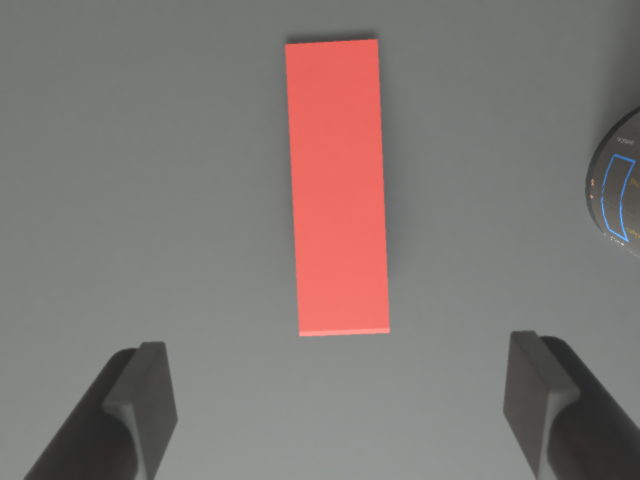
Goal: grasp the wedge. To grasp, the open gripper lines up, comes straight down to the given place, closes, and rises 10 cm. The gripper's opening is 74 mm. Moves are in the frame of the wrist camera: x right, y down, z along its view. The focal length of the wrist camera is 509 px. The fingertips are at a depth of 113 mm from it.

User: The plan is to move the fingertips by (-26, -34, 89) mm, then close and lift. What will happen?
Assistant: A finger hits the wedge on the way in.

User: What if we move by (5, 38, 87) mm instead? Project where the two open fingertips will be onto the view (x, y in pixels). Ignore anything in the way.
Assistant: (248, 416) and (437, 411)

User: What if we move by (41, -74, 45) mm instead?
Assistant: (344, 104) and (585, 94)
